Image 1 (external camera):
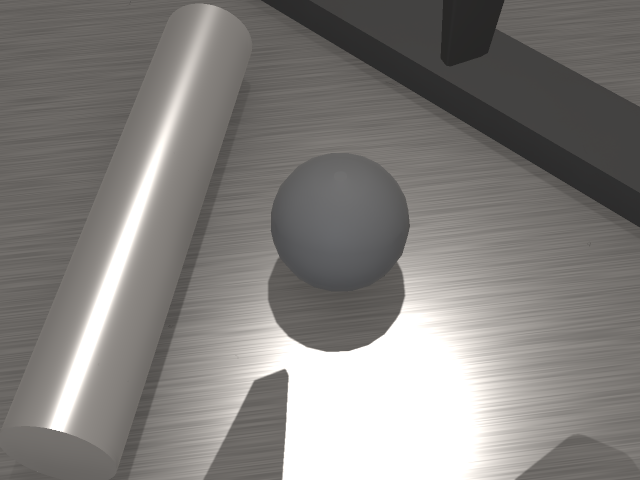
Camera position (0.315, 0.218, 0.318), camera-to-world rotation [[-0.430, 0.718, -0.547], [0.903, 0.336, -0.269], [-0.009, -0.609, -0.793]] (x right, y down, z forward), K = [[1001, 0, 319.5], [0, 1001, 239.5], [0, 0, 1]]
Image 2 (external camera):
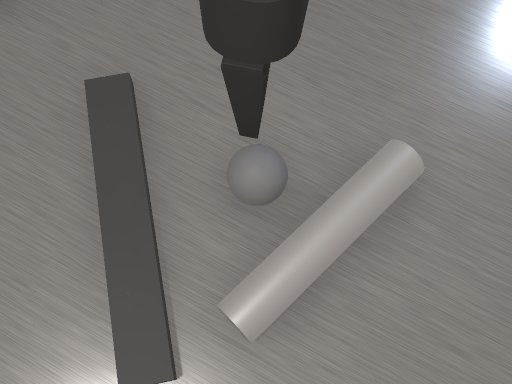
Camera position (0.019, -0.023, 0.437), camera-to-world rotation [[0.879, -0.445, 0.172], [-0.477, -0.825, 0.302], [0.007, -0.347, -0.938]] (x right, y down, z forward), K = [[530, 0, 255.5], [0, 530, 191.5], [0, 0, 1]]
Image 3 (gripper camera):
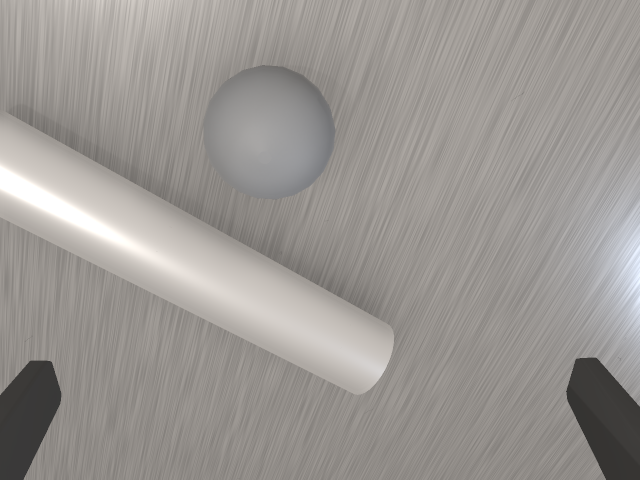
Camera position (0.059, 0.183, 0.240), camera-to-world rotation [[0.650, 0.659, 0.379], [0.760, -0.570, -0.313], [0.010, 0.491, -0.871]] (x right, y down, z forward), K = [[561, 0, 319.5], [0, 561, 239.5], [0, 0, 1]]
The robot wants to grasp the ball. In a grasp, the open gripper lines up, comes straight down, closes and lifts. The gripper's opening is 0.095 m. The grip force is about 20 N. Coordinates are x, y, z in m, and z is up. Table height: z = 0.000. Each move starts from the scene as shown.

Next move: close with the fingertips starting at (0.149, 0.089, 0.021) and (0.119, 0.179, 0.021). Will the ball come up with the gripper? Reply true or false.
false

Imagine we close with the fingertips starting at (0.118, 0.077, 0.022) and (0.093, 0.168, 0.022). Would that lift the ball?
Yes.

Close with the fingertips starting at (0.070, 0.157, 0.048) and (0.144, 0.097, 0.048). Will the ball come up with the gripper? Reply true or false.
false

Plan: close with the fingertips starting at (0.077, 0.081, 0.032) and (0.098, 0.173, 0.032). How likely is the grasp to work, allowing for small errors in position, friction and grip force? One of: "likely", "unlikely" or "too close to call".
too close to call

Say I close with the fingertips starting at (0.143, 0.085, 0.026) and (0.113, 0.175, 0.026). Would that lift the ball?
No

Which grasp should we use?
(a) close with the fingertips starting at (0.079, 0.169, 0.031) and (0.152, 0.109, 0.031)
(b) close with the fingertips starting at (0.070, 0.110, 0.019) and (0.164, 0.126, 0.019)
(b)

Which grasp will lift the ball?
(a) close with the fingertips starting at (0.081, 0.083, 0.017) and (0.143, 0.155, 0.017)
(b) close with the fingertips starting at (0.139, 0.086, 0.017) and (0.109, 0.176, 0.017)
(a)

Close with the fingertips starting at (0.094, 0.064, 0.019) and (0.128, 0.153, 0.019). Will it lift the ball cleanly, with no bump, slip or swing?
No

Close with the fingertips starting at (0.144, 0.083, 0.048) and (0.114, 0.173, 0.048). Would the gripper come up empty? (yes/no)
yes
